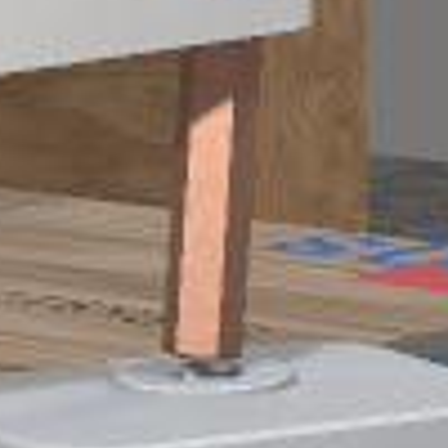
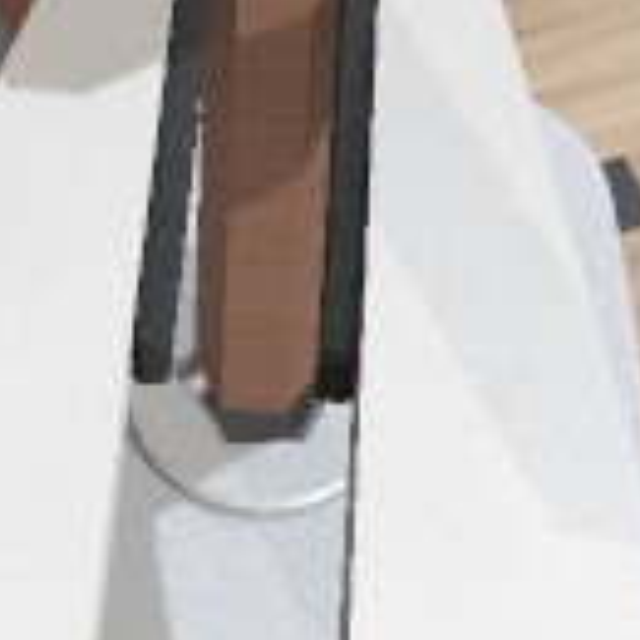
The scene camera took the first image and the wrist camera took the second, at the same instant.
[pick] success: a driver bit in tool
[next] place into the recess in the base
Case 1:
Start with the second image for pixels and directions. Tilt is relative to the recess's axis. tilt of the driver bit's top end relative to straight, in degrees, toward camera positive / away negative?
-5°
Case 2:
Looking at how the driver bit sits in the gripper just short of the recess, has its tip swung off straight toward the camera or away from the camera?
Its tip has swung 5° toward the camera.
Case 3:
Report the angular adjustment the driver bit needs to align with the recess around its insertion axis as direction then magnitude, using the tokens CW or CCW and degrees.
CCW 7
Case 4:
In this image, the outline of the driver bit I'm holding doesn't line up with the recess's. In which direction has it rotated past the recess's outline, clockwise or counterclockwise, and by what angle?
Clockwise, 7°.
